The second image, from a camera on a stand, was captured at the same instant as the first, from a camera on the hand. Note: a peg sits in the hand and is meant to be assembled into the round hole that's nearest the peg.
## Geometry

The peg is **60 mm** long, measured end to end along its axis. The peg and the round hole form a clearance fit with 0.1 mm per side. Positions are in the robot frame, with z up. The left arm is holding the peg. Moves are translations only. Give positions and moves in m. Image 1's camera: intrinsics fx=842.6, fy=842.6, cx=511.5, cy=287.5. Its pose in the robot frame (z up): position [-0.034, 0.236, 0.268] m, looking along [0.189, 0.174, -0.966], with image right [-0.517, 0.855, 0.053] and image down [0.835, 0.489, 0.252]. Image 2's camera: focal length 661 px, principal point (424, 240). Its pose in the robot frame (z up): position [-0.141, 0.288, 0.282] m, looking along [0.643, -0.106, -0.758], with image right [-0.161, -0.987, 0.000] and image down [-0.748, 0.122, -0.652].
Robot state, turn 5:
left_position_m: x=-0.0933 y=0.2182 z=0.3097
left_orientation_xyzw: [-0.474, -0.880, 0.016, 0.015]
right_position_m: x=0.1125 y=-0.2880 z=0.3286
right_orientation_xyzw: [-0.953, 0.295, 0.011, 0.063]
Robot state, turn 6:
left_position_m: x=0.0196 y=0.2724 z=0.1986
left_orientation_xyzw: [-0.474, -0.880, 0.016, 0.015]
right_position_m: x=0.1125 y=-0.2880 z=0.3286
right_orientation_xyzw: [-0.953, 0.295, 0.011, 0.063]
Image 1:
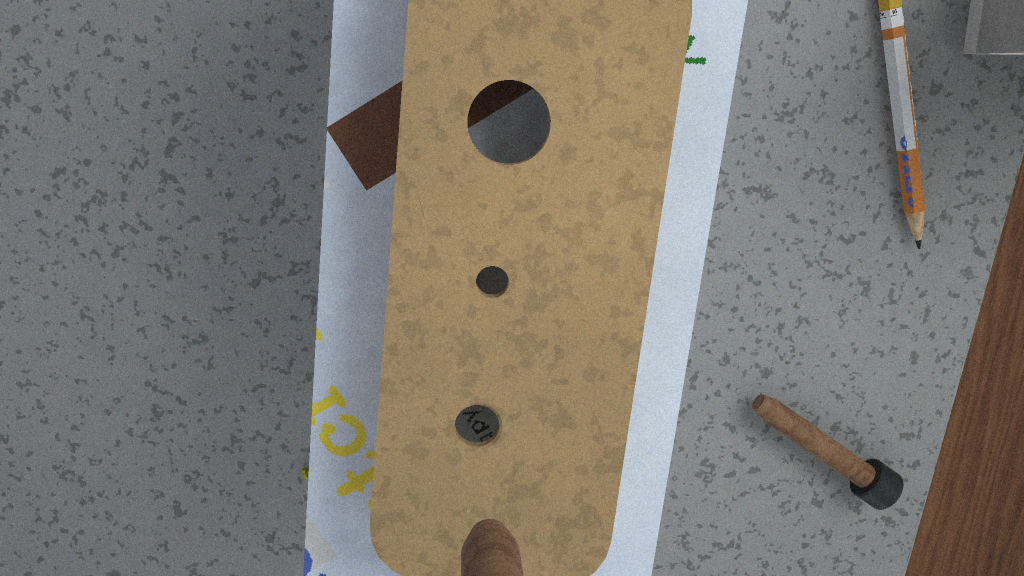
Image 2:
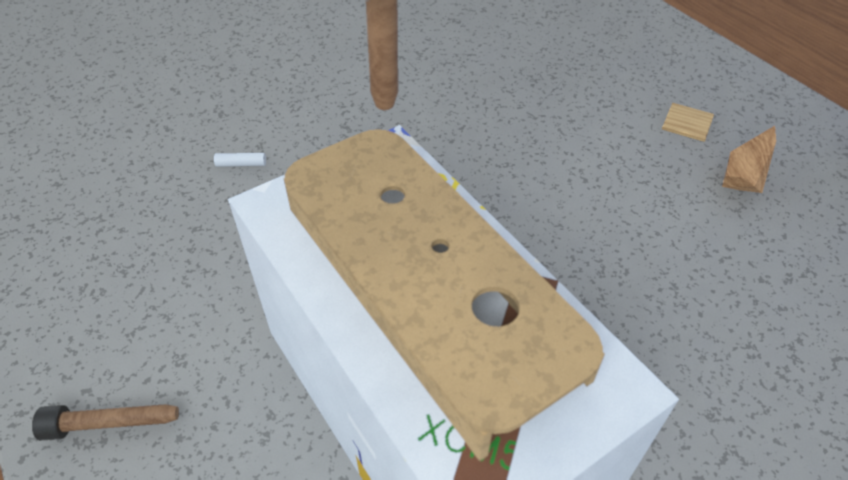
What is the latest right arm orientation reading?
[-0.953, 0.295, 0.011, 0.063]
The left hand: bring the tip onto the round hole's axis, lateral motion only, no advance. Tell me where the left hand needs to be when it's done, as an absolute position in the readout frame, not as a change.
x=0.0203 y=0.2713 z=0.1986
